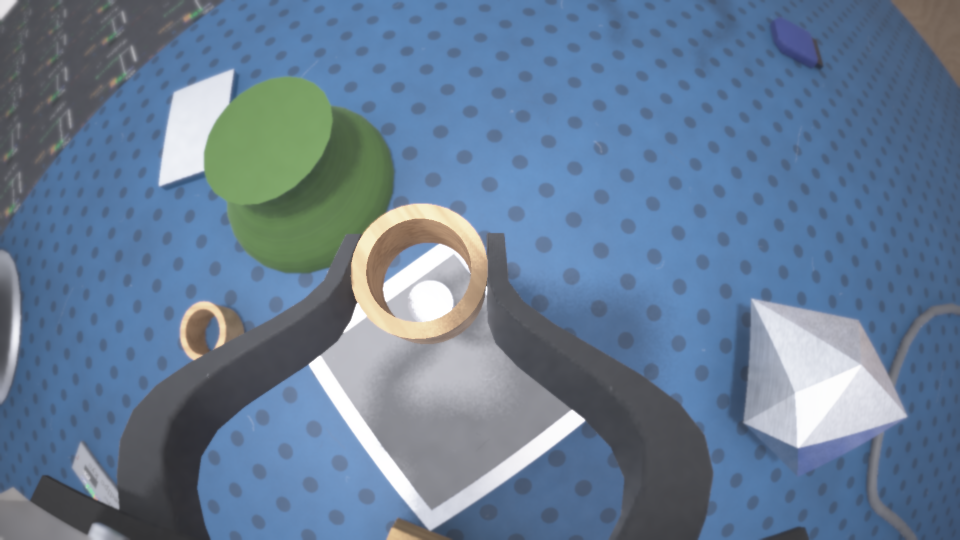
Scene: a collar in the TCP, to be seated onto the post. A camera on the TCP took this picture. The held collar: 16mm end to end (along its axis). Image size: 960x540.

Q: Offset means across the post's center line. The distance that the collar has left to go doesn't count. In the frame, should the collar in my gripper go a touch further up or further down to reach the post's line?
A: down
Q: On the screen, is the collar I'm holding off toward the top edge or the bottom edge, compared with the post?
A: top
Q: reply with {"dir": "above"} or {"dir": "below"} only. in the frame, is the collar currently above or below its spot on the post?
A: {"dir": "above"}
